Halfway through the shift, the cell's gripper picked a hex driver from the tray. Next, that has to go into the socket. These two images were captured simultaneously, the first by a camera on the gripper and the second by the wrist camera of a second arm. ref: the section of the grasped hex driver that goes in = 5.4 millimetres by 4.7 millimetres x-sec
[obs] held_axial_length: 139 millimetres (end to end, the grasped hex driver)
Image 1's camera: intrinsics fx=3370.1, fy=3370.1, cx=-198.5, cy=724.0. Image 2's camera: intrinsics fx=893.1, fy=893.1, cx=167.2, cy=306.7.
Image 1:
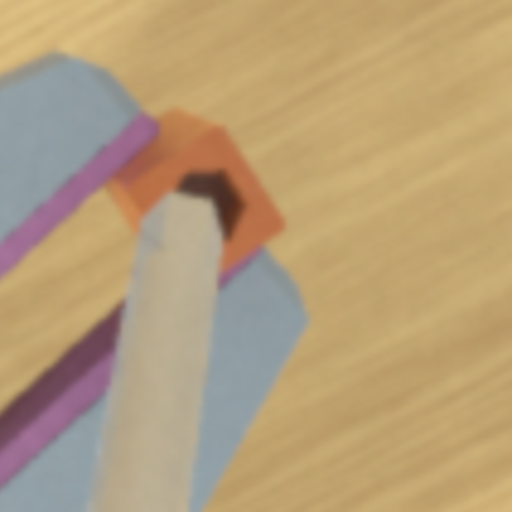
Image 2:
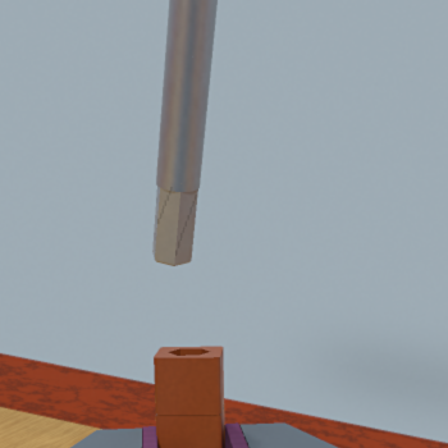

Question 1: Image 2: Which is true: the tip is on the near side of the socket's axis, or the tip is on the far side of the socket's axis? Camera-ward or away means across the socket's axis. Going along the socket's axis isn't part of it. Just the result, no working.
near side
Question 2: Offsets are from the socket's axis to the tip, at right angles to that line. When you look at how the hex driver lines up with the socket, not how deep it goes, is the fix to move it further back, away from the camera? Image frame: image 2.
Yes
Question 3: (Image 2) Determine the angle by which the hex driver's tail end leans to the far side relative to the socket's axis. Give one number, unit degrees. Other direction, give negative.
-19
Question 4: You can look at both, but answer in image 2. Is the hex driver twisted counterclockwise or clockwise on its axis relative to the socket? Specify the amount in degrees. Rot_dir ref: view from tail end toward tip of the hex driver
16 degrees clockwise
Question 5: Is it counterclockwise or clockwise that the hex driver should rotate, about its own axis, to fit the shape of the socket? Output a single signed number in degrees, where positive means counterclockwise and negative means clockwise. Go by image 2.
+16
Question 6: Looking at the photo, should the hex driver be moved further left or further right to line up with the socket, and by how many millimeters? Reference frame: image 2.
Further right, 1.9 mm
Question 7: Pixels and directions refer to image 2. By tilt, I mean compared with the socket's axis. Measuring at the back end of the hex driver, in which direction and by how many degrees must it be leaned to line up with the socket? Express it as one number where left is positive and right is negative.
+6°
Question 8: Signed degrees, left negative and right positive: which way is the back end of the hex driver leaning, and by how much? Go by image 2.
+6°
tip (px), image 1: (182, 228)
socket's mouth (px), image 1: (206, 207)
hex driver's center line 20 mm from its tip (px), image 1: (162, 353)
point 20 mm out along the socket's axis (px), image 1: (250, 233)
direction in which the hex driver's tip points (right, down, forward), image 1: [0.16, -0.50, 0.85]
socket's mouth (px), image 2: (189, 351)
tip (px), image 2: (171, 258)
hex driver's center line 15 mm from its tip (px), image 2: (181, 145)
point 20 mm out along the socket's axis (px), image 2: (184, 201)
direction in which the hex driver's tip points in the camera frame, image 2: [-0.08, 0.89, 0.45]
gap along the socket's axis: 12.7 mm
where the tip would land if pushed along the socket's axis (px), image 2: (174, 356)
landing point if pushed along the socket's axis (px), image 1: (158, 212)
